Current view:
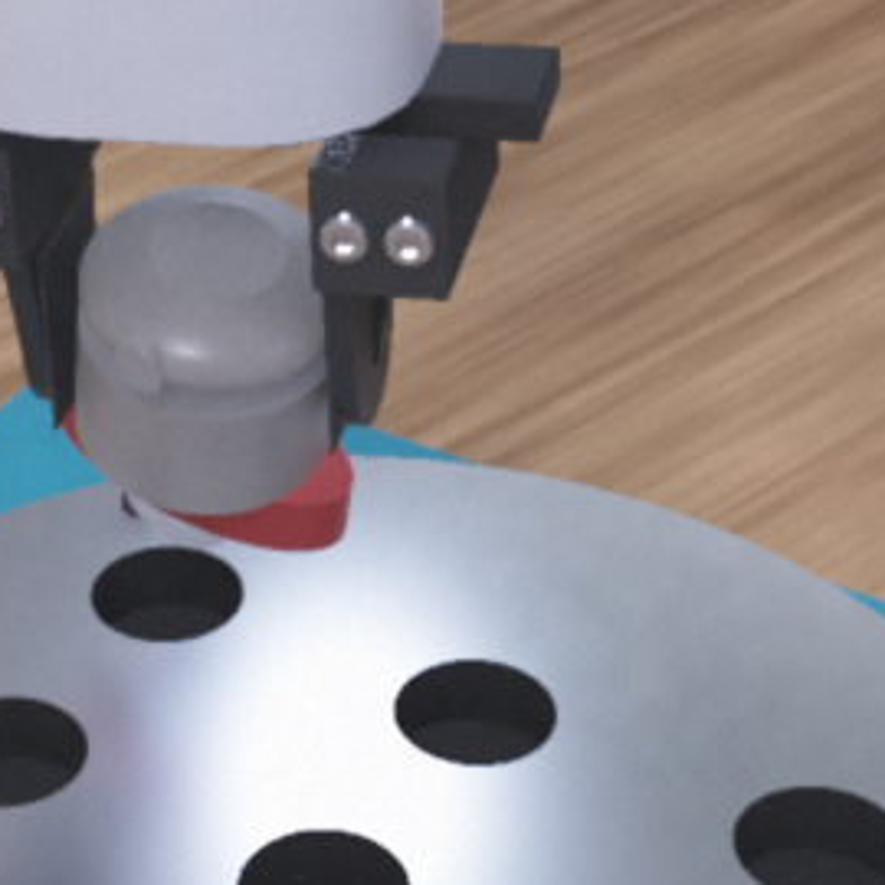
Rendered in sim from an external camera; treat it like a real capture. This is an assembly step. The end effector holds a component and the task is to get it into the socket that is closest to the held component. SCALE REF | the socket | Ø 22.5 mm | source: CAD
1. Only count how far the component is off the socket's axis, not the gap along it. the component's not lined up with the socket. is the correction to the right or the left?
to the left
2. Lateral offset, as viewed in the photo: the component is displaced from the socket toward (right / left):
Right
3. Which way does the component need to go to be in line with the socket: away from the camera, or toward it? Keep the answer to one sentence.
It needs to go toward the camera.
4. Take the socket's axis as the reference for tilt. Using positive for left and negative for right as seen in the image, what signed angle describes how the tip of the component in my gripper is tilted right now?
4°
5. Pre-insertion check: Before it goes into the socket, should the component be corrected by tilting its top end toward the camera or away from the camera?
Its top end should be tilted 13° away from the camera.
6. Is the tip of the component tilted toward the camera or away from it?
away
